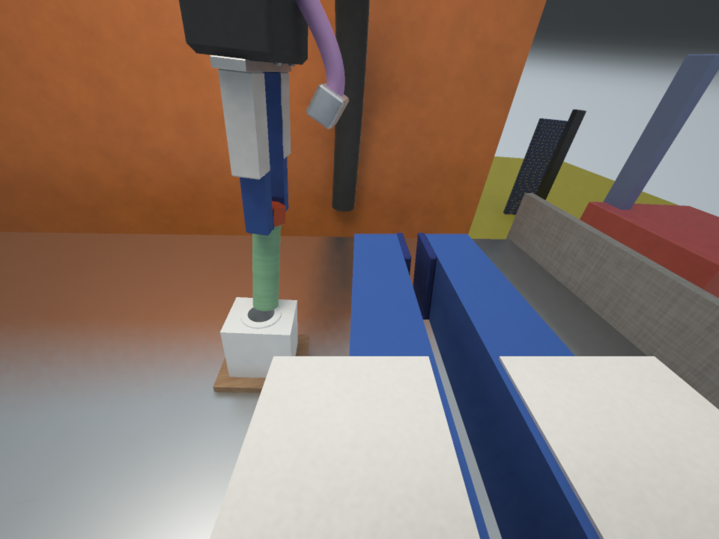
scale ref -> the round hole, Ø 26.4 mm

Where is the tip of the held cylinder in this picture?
x=265, y=304

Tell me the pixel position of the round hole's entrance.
x=261, y=313

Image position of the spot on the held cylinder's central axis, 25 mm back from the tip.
x=266, y=283

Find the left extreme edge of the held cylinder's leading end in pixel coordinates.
x=252, y=305

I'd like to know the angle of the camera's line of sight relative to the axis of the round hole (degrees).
49

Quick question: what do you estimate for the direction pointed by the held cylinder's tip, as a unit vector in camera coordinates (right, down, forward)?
[-0.13, 0.91, 0.40]

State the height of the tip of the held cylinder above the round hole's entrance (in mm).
4

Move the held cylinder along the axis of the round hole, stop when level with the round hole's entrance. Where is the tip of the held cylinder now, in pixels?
x=266, y=307

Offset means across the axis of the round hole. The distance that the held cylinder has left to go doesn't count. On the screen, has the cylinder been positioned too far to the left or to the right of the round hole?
It has been positioned too far to the right.

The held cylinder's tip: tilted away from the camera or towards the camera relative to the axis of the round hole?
towards

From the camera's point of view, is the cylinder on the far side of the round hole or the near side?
The far side

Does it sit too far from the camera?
Yes.
